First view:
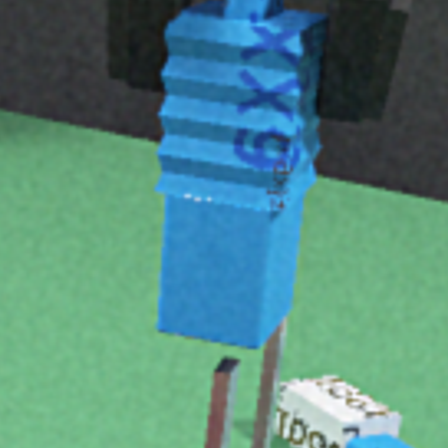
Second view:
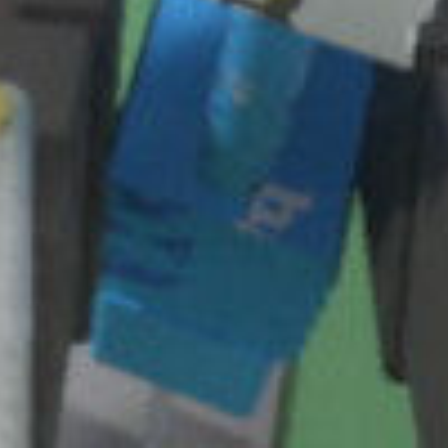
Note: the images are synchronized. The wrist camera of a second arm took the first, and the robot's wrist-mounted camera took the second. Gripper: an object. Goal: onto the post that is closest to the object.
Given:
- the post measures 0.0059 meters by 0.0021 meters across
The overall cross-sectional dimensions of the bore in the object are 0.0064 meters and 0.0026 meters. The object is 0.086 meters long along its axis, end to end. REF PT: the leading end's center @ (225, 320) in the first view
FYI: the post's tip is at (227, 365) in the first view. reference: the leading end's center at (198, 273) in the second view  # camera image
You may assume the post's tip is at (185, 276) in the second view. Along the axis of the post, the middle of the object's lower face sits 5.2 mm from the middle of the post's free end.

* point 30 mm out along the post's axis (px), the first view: (258, 108)
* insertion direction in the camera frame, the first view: [-0.12, 0.88, 0.47]
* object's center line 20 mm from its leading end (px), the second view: (225, 181)
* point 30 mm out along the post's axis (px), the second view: (210, 146)
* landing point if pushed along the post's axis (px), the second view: (194, 292)
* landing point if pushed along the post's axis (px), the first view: (220, 361)
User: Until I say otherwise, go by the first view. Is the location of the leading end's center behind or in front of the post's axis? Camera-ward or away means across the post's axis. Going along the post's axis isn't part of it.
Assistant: behind
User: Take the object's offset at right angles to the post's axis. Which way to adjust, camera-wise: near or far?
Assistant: Near.
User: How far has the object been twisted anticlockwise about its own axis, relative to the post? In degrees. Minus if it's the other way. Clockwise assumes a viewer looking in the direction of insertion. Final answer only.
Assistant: -4
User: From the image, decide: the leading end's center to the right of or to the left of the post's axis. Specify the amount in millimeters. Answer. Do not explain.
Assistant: 0.8 mm left
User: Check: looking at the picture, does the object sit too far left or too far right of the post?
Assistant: Too far left
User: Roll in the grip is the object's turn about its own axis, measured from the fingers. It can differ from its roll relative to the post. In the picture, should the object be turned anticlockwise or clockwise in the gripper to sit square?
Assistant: anticlockwise
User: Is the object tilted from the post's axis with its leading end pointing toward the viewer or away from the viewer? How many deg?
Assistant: 2 deg away
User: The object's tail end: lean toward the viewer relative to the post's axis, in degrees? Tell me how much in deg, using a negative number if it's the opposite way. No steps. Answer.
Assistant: +2
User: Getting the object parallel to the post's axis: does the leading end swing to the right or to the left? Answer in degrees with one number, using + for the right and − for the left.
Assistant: -2
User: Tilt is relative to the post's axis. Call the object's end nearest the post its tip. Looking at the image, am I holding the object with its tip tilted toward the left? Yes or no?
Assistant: No
